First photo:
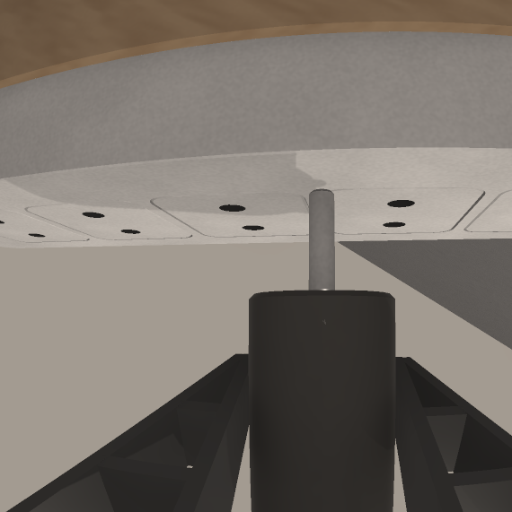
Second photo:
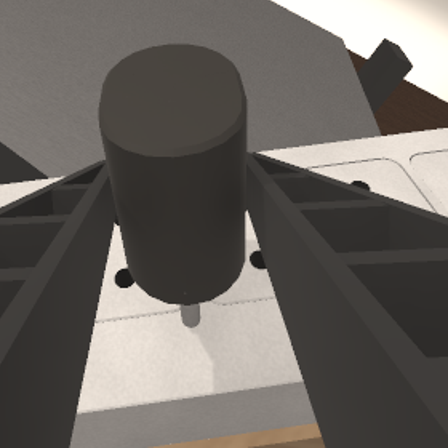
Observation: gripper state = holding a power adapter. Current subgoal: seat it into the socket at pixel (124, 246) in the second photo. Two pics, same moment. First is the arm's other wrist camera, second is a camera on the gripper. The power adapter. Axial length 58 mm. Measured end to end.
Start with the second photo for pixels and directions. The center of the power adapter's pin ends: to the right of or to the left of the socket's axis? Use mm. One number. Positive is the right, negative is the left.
15.1
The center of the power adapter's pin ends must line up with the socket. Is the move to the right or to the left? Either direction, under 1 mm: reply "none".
left
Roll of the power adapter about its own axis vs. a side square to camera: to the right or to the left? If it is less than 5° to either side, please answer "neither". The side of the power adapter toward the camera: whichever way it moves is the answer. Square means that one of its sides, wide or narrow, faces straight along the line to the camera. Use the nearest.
neither
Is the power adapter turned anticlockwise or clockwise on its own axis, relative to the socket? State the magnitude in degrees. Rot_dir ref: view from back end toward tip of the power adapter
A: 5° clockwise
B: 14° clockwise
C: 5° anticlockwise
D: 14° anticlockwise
A
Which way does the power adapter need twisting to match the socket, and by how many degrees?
Counterclockwise, 5°
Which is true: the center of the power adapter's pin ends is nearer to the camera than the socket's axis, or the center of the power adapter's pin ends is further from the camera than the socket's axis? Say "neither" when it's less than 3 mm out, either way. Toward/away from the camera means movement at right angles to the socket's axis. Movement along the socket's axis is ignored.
nearer
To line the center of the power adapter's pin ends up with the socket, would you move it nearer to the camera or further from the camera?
further
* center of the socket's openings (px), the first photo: [397, 215]
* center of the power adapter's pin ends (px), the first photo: [321, 206]
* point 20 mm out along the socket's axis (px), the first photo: [400, 304]
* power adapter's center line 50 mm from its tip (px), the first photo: [322, 464]
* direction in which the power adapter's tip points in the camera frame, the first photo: [0.00, -0.98, 0.18]
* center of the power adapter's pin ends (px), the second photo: [188, 281]
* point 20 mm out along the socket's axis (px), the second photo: [114, 195]
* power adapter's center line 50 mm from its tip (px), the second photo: [174, 124]
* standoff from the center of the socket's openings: 1.4 mm
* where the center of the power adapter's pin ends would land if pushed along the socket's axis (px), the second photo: [188, 284]
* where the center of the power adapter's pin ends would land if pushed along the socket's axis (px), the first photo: [321, 199]
